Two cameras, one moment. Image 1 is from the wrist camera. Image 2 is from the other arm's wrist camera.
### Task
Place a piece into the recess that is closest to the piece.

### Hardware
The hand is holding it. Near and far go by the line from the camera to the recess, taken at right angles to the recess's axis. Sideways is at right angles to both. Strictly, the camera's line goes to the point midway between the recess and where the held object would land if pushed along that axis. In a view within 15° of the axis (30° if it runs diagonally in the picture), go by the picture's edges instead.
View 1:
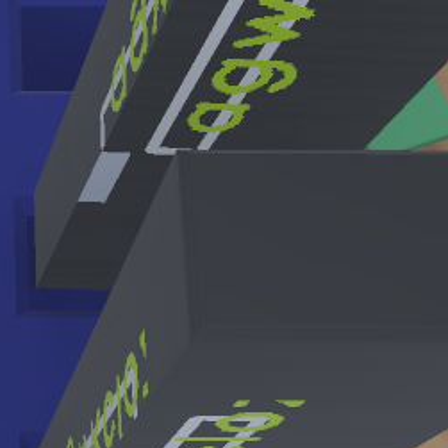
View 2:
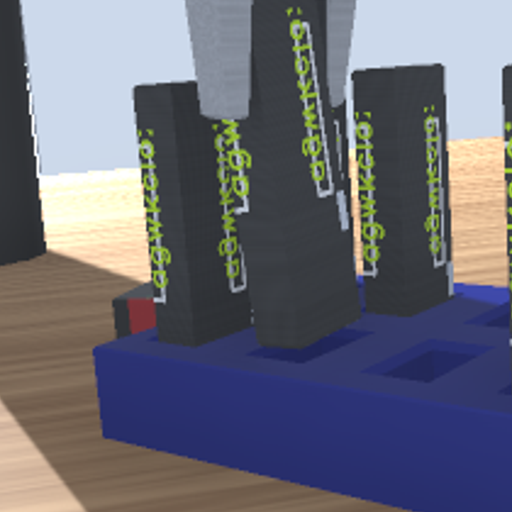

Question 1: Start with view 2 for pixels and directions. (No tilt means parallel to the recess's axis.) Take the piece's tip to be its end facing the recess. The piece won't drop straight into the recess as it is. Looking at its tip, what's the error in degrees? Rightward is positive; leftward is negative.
+5°
